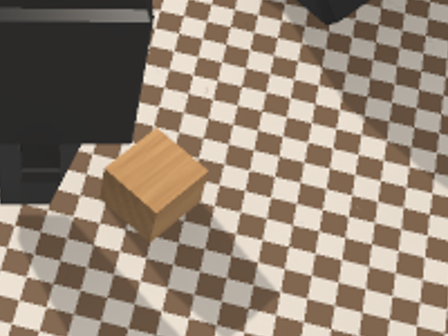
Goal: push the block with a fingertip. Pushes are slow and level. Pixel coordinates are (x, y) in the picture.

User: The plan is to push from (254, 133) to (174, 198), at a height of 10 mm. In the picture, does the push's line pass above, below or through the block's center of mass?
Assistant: Below it

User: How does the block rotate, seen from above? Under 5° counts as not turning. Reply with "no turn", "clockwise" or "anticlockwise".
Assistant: clockwise
